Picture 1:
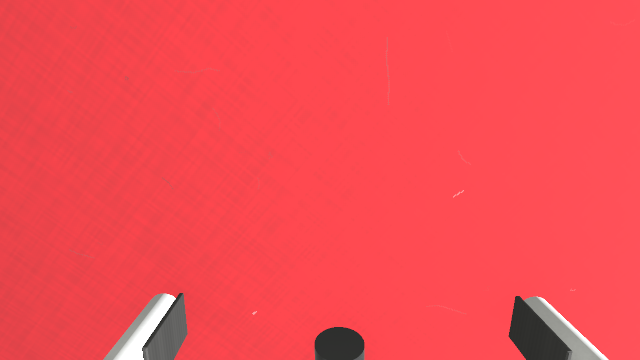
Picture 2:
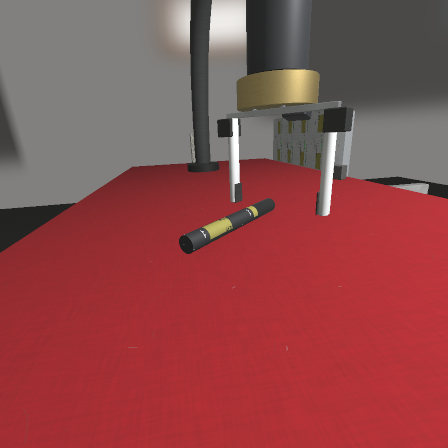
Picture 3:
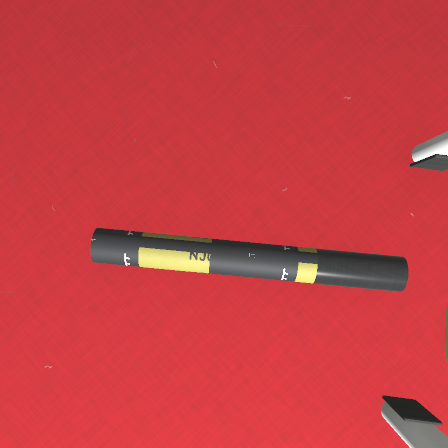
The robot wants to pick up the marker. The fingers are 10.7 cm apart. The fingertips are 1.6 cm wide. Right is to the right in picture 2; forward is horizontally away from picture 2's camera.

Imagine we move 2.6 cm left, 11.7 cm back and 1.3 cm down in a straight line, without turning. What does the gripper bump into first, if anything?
The table
